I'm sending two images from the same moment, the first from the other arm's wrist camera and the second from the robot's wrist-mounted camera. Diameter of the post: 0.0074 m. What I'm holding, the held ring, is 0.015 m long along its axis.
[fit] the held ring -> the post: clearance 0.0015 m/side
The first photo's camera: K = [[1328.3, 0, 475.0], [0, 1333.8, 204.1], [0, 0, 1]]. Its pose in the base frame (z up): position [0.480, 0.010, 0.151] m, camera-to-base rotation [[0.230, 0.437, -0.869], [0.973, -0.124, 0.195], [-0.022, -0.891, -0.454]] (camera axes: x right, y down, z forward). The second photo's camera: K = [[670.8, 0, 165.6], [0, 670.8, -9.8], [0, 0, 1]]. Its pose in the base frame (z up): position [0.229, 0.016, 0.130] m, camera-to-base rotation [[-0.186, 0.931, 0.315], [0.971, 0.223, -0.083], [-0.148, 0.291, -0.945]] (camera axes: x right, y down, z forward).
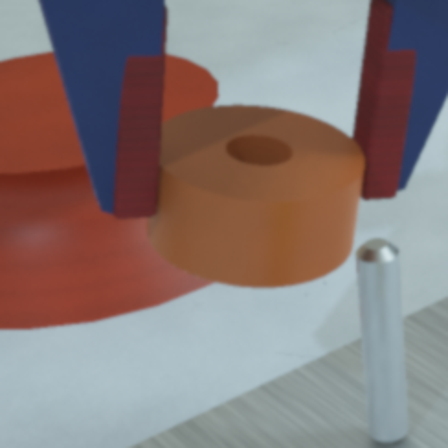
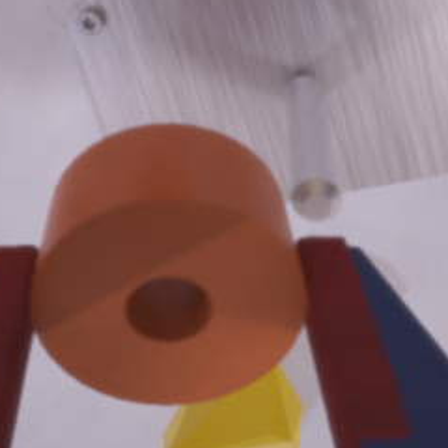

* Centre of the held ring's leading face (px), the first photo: (251, 233)
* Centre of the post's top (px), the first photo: (376, 243)
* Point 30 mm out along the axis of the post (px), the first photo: (366, 76)
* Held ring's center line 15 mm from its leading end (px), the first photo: (259, 150)
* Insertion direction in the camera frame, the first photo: [0.02, 0.89, 0.45]
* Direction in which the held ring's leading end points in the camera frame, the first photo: [-0.16, 0.87, 0.46]
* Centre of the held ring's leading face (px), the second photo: (167, 221)
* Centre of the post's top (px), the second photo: (317, 207)
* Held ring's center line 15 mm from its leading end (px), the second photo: (168, 310)
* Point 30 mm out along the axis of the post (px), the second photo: (336, 381)
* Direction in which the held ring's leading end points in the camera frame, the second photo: [-0.01, -0.38, 0.93]
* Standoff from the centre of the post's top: 6.8 mm
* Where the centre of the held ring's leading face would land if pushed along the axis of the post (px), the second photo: (173, 193)
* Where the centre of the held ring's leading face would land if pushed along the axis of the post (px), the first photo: (255, 270)
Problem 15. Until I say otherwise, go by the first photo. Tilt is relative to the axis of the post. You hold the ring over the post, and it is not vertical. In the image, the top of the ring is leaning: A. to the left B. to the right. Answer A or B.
B
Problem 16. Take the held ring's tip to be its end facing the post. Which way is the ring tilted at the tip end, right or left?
Left
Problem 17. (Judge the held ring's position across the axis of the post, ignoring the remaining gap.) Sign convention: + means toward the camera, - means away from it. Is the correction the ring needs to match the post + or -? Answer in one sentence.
The correction is -.
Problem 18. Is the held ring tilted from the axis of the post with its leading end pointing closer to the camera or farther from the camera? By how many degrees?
Farther, 3°
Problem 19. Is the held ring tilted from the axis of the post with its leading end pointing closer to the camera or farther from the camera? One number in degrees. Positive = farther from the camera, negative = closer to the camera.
+3
